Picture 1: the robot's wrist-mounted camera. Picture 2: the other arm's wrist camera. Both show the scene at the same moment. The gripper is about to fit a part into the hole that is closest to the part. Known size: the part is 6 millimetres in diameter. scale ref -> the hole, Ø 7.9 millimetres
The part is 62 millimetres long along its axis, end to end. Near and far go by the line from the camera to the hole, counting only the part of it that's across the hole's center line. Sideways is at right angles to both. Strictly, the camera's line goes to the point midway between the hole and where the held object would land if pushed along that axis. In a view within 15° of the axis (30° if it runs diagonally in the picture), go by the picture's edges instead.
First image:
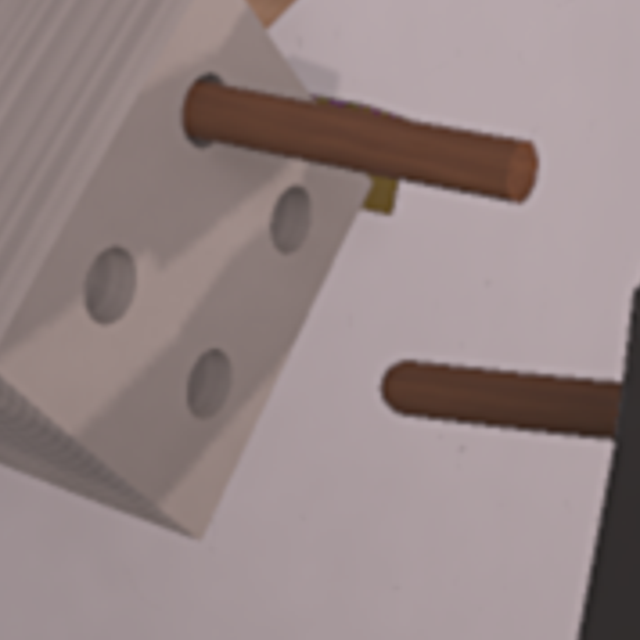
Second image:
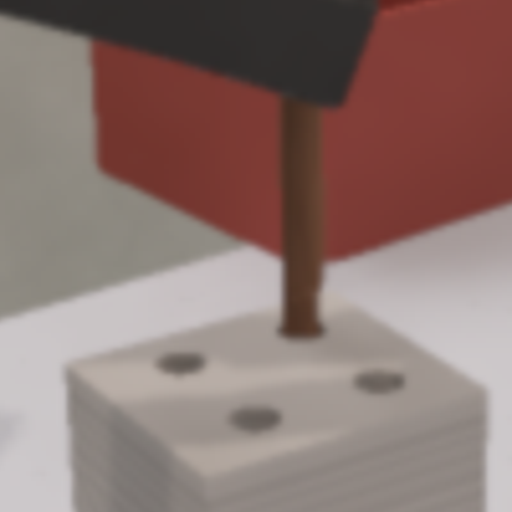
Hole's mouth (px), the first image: [209, 384]
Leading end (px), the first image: [385, 385]
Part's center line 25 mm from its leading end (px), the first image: [596, 409]
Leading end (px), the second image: [303, 299]
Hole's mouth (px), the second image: [255, 418]
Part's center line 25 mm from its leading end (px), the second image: [301, 123]
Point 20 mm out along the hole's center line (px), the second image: [252, 290]
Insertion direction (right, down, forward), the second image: [-0.01, 0.90, 0.43]
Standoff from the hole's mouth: 18.2 mm
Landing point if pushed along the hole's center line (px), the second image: [304, 415]
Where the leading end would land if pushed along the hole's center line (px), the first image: [246, 347]

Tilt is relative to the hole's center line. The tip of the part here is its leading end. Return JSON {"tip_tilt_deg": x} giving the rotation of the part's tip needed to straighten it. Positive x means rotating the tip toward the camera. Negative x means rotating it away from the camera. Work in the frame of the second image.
{"tip_tilt_deg": -8}

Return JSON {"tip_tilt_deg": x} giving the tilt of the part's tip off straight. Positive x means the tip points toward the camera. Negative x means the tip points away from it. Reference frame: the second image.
{"tip_tilt_deg": 8}

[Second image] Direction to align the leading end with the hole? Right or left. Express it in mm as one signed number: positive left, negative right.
+7.0

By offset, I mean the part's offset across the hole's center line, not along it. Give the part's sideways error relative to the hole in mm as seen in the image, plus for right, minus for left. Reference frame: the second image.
+7.0 mm

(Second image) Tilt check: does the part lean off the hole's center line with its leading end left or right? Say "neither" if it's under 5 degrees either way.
neither

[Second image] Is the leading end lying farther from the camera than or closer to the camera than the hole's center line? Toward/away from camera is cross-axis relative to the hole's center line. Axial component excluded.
Farther

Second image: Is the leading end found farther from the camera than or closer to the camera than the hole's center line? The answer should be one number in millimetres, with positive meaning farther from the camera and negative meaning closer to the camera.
+0.7

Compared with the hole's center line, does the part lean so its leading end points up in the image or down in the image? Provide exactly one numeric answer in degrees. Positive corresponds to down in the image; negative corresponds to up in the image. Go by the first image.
+6

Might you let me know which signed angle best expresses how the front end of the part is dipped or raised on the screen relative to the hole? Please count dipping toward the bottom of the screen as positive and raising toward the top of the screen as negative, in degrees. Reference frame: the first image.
+6°
